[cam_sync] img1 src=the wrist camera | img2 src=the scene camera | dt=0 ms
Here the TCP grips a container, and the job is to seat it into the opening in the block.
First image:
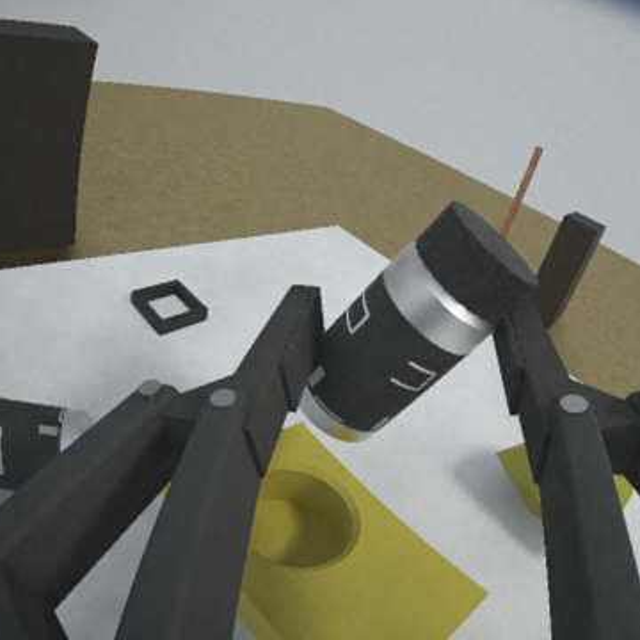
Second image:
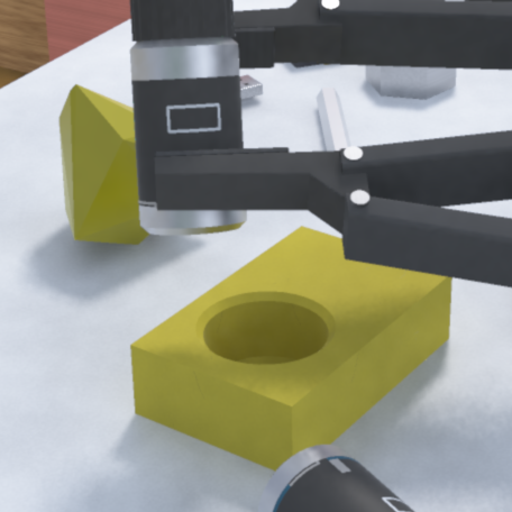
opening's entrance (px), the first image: [295, 512]
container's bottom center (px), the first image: [330, 401]
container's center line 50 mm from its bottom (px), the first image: [459, 278]
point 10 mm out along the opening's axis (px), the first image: [301, 494]
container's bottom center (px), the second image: [194, 229]
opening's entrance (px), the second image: [265, 326]
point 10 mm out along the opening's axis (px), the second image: [265, 295]
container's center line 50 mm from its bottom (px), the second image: [183, 38]
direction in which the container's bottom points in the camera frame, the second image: [0.05, 0.99, 0.13]
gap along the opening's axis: 30.6 mm
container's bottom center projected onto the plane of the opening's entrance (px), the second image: [198, 328]
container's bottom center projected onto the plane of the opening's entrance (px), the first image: [309, 467]
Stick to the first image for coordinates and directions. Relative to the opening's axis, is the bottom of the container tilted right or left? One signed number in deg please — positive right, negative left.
-22
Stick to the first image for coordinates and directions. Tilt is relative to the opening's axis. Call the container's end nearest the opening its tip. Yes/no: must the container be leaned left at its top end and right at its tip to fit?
yes
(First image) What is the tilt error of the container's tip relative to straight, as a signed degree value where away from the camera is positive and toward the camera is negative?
-2°
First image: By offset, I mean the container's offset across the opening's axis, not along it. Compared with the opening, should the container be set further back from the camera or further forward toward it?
Further forward
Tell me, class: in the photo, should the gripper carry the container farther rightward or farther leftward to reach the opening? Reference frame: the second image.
It should carry it farther rightward.
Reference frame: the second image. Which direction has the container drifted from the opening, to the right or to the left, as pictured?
It has drifted to the left.
